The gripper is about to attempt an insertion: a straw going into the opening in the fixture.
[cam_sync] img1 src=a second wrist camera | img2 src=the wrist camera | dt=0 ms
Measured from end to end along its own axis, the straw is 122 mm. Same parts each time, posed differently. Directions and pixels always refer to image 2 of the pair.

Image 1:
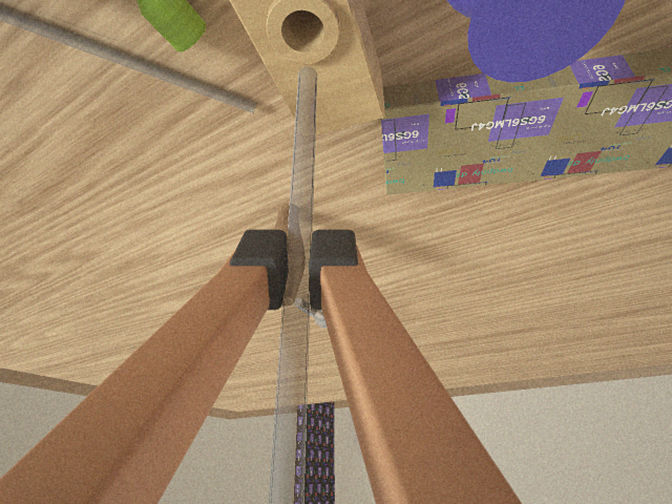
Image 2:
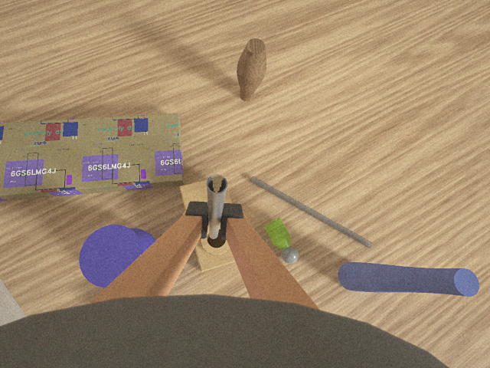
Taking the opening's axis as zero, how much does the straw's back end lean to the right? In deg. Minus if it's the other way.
0
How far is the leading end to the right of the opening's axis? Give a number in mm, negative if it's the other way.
-2
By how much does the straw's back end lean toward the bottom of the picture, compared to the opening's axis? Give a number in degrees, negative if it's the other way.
0
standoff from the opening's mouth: 22 mm

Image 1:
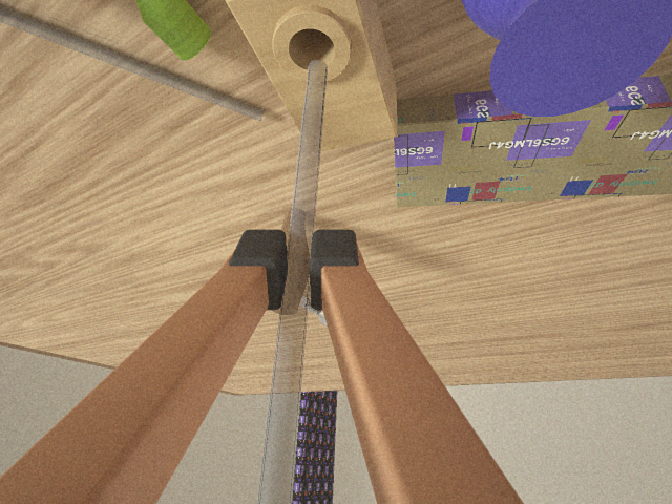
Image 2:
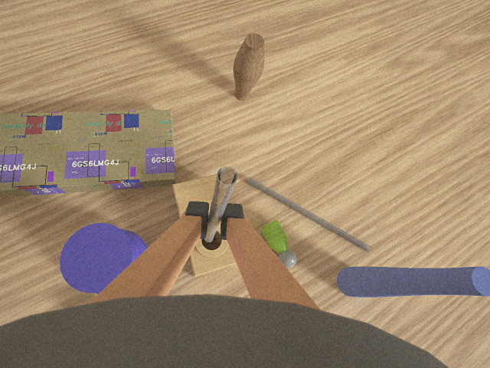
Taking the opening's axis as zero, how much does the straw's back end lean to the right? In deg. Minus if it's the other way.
0
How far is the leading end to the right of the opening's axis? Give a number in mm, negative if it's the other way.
-2
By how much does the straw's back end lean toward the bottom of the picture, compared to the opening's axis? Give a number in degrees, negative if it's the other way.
0
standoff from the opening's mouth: 8 mm

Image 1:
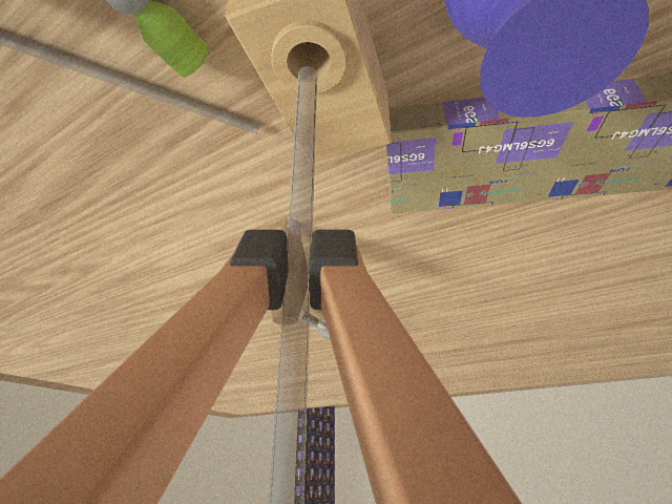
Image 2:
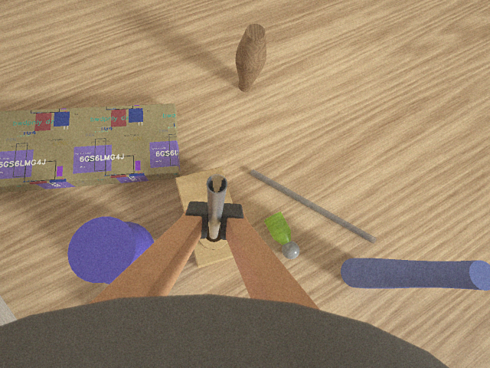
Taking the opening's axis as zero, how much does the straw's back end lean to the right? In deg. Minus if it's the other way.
0
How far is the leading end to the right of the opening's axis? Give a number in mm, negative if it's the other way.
0
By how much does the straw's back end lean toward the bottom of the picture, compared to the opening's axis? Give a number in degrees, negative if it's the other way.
0
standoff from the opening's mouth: 10 mm

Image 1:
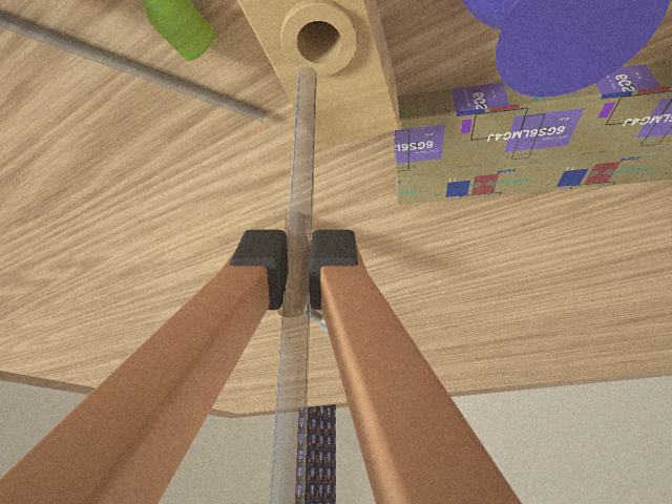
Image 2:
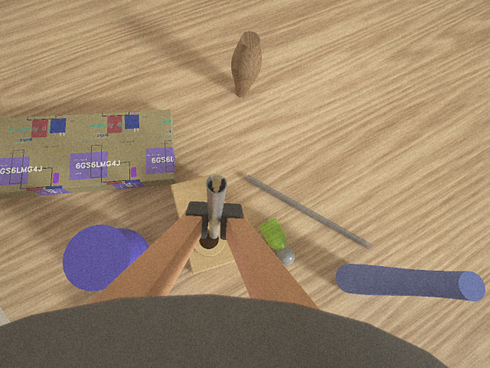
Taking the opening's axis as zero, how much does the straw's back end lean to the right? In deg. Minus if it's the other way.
0
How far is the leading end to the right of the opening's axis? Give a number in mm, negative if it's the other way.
3
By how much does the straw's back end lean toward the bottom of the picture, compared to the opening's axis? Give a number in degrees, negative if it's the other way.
0
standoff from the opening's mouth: 13 mm

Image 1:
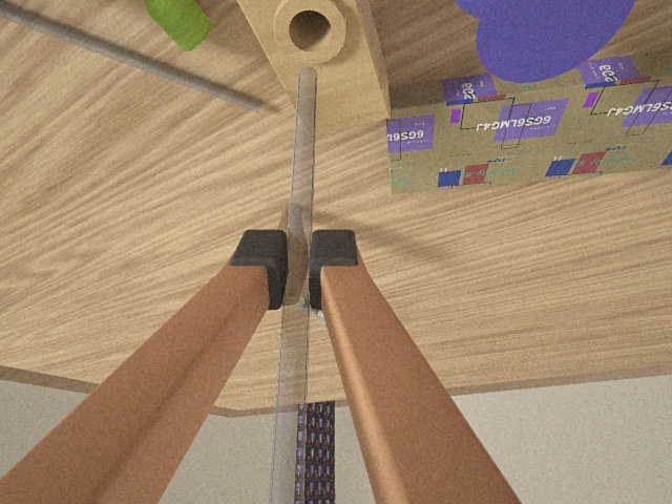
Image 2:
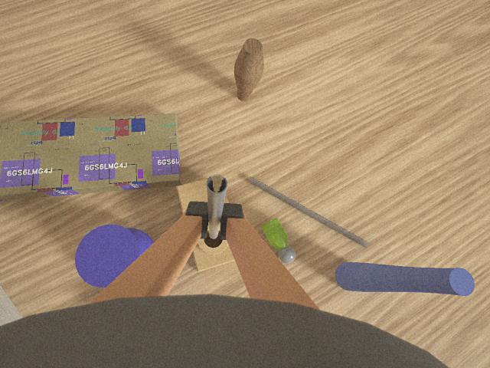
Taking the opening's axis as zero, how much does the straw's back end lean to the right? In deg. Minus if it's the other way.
0
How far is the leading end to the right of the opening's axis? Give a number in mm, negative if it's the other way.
0
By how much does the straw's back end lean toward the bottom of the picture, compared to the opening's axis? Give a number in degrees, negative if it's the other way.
0
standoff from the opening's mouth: 22 mm

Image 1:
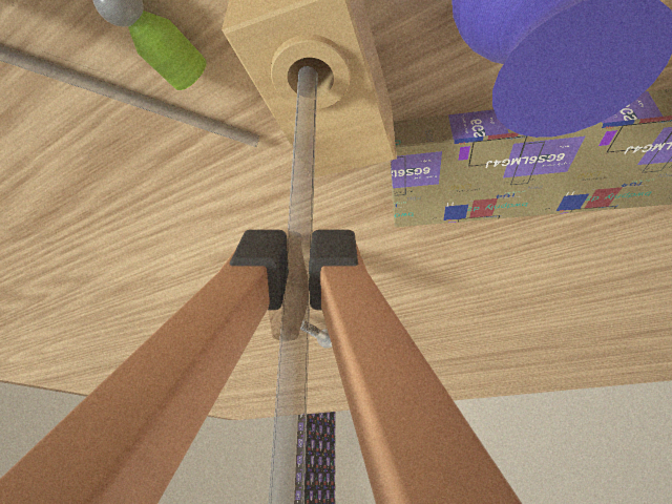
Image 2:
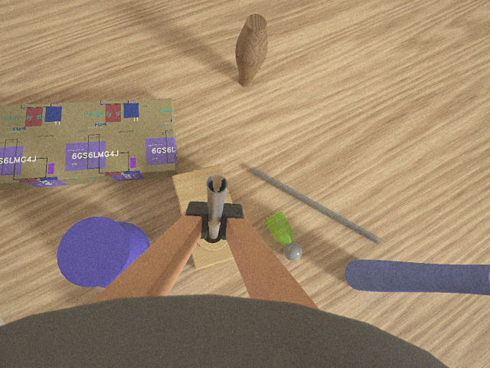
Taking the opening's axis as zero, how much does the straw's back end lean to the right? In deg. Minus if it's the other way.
0
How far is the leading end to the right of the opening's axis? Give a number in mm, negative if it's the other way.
1
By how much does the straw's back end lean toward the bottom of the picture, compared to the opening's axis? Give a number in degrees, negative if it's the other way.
0
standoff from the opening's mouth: 0 mm
